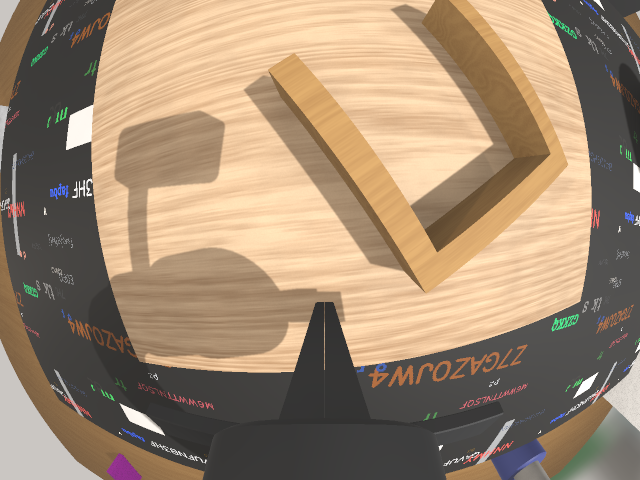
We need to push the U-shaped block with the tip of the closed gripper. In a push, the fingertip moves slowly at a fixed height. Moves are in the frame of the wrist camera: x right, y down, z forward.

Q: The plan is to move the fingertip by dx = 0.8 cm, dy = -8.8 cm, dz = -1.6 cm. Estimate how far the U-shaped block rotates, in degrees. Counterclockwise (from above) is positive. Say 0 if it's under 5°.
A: -13

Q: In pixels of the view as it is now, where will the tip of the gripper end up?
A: (341, 130)

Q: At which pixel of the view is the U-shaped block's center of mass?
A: (458, 143)

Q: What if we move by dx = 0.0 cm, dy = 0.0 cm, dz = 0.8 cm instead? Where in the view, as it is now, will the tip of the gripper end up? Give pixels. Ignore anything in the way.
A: (324, 300)

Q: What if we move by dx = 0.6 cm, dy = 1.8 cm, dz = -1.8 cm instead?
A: (337, 348)
